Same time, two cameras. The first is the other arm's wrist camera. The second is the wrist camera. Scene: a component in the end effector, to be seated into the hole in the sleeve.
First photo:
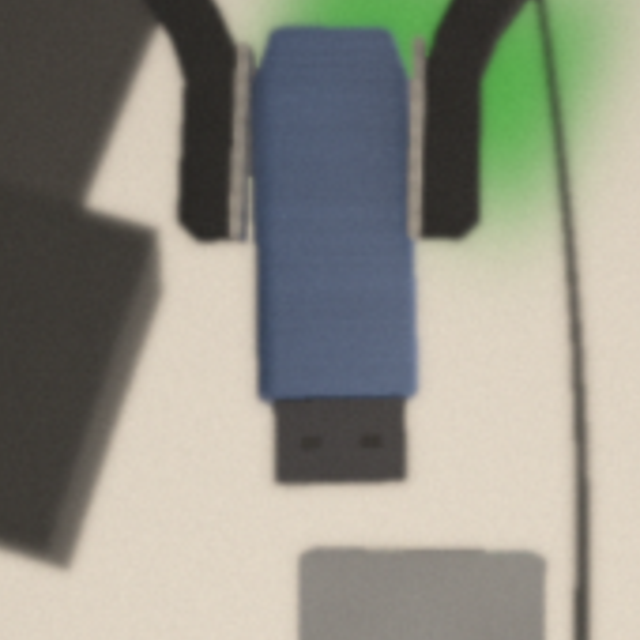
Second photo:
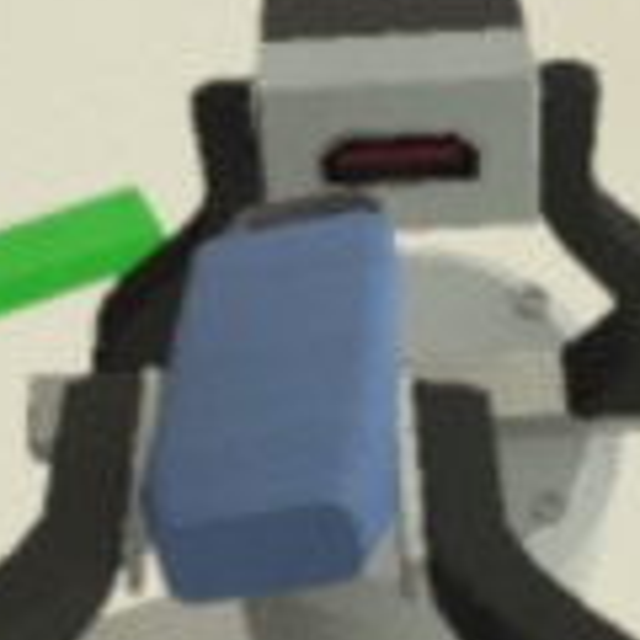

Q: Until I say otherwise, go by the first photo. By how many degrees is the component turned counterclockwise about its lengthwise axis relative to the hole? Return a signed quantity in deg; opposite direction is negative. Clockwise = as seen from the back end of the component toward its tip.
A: 10
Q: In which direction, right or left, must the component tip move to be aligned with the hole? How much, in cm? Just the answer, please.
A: right, 0.88 cm
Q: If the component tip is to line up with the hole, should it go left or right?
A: right
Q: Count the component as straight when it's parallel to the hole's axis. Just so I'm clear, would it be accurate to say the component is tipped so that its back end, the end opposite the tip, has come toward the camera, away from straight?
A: No
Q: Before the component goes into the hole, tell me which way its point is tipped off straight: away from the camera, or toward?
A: Toward
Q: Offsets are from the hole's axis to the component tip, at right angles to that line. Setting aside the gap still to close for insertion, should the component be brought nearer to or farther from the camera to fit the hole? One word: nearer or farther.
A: farther
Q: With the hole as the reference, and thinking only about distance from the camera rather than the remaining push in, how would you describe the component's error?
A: Closer to the camera than the target
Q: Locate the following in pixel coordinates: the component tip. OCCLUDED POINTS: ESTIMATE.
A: [340, 484]
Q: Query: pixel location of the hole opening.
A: [422, 550]
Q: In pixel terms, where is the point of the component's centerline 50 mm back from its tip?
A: [330, 42]
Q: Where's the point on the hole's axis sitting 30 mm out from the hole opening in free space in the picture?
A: [427, 272]
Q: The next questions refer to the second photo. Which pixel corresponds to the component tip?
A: [304, 219]
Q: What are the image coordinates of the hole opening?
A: [400, 159]
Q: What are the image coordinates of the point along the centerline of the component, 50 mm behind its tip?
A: [259, 549]
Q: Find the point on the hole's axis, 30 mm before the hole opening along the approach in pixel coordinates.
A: [413, 338]
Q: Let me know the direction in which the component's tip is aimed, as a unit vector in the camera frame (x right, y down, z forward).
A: [0.07, -0.52, 0.85]
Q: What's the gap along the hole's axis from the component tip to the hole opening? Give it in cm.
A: 0.69 cm
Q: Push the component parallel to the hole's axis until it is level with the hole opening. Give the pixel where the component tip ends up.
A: [305, 182]
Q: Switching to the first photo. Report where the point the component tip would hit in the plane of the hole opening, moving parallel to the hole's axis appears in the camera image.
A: [339, 549]
